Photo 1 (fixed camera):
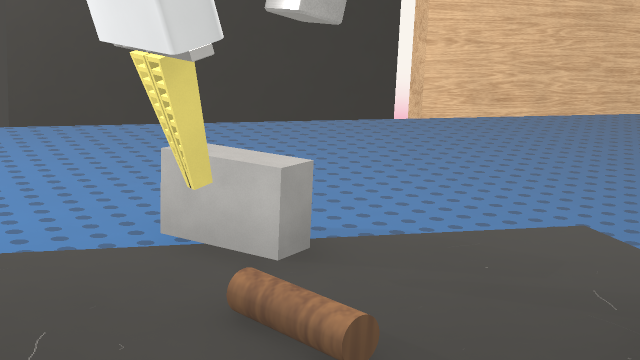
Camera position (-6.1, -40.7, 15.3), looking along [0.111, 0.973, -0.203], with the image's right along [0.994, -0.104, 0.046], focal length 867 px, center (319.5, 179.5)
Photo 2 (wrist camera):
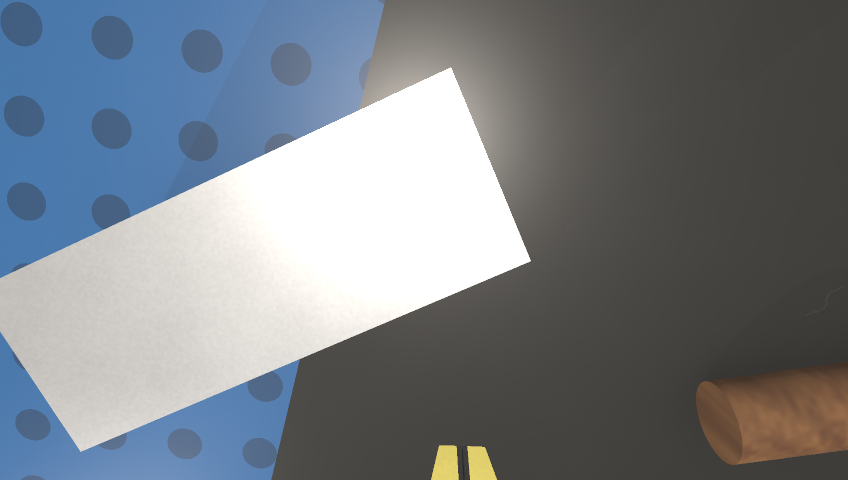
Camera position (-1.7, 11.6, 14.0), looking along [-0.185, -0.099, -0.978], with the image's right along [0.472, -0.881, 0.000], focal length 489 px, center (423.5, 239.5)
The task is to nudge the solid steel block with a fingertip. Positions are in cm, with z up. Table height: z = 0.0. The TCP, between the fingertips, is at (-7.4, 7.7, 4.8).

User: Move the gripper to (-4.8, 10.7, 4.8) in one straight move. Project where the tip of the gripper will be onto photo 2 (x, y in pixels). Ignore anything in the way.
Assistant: (390, 296)

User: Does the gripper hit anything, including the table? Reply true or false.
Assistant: true
